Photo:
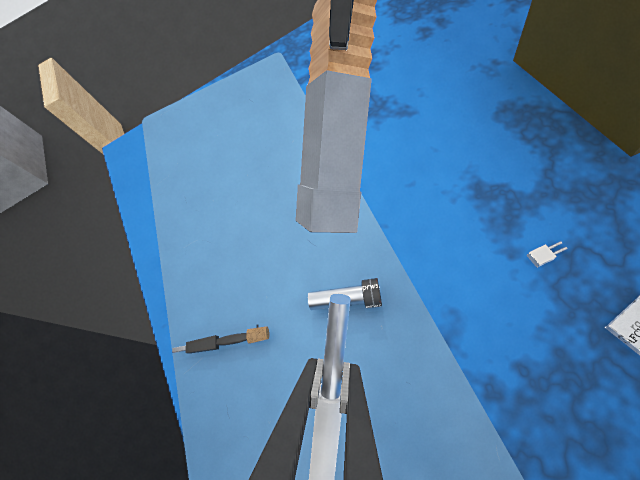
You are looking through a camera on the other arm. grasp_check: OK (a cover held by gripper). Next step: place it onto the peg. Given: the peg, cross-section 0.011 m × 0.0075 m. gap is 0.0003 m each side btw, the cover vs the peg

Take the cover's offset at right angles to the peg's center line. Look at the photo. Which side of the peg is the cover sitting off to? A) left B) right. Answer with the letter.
A
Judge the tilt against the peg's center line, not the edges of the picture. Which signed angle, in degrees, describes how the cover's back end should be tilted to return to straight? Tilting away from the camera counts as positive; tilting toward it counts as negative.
+3°
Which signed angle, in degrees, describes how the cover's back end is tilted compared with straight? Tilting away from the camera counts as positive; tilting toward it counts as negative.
-3°
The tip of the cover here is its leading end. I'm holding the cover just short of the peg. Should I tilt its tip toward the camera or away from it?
Toward the camera.
